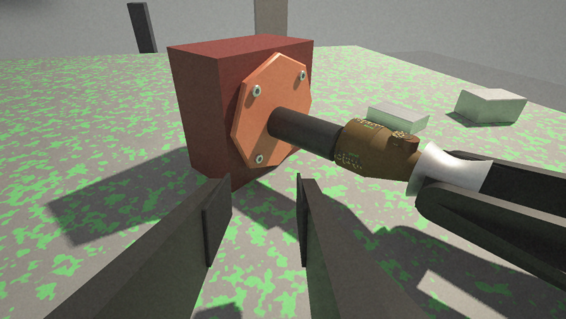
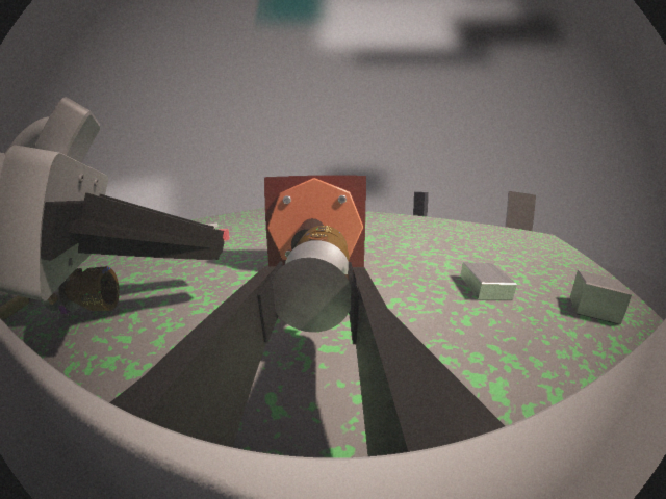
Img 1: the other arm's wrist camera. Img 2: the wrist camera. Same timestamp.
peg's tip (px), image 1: [338, 144]
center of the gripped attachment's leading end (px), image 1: [347, 142]
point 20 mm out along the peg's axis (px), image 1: [373, 157]
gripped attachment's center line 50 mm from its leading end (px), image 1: [443, 178]
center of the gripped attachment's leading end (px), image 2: [323, 249]
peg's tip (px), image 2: [307, 245]
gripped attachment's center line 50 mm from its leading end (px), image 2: [314, 282]
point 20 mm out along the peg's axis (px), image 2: [304, 255]
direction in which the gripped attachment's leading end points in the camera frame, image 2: [0.03, -0.26, 0.96]
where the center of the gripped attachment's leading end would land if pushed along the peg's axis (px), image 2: [323, 248]
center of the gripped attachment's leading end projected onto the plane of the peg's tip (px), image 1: [346, 141]
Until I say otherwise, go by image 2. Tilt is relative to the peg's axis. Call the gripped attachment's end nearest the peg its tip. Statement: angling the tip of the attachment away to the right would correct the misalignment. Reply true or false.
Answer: false
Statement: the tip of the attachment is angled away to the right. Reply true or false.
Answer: true
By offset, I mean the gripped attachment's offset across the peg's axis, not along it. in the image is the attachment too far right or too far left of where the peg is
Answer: too far right
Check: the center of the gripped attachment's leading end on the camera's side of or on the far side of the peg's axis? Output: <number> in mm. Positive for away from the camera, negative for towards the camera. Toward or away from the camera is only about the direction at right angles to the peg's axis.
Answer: 0.1
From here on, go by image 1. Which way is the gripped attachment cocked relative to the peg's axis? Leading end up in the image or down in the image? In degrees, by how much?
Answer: up, 1 degree
